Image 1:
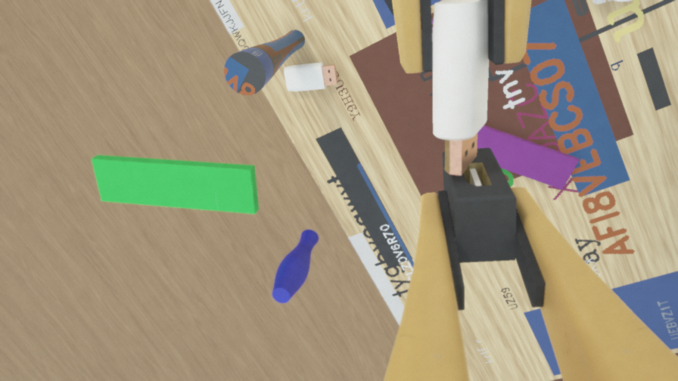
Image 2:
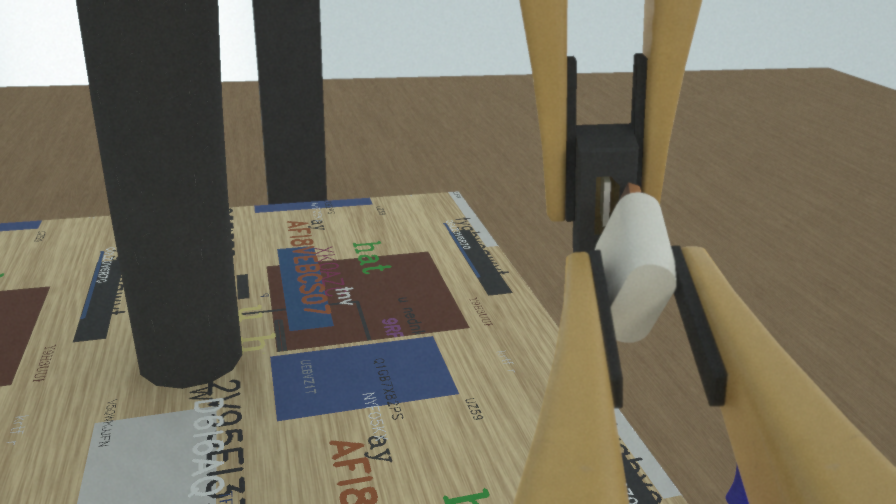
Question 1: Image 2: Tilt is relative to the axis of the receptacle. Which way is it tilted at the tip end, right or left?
right
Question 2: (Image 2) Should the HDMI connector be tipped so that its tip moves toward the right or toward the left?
Its tip should move toward the left.
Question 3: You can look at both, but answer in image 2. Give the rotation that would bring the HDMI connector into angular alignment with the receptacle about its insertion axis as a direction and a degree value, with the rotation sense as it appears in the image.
anticlockwise 21.8 deg
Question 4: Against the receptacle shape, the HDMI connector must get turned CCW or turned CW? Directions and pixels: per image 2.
CCW
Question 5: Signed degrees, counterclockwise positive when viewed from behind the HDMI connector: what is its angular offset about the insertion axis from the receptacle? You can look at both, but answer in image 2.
-21.8
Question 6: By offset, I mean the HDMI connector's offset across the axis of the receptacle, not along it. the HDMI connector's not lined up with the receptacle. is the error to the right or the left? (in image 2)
to the right
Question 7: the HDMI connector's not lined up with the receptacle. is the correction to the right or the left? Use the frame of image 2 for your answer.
to the left
